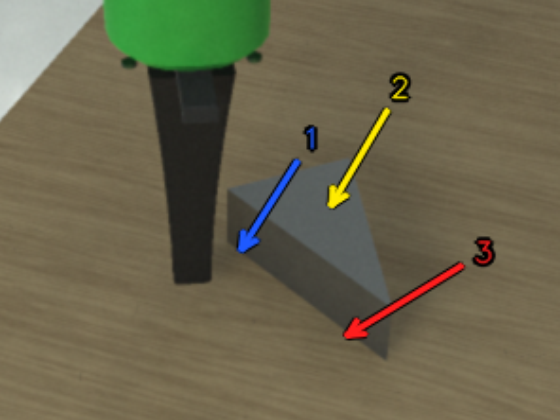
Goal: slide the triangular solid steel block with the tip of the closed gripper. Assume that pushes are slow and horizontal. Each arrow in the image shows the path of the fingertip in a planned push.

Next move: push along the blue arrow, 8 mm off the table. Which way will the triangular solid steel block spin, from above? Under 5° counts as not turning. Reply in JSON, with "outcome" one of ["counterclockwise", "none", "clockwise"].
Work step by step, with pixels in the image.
The push goes from (296, 162) to (241, 249).
In the image, it goes mostly down.
The center of mass is at (319, 242). Projected to the push's height, it's at (319, 252).
The push's line passes left of the center of mass.
Pushing down, left of the center of mass, turns it counterclockwise.
Answer: {"outcome": "counterclockwise"}
